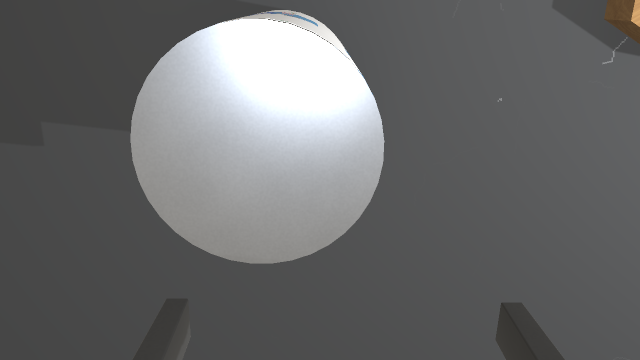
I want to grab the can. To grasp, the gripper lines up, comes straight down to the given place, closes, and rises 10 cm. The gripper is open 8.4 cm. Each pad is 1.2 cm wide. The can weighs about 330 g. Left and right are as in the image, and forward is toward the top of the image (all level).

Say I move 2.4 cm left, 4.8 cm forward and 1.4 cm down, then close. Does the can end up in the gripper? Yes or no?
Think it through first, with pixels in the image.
Open fingertips: (96, 133) and (411, 139)
Their height above the table: 11.8 cm
Way in: clear.
The fingers overlap it by 0.4 cm from their tips.
Width at the pads: 6.5 cm
Once gripped, the pads press on it head-on.
Weight: about 330 g
Center of mass: (274, 106), 0.3 cm horizontally from the middle of where it's gripped
The pads can hold that.
Answer: Yes
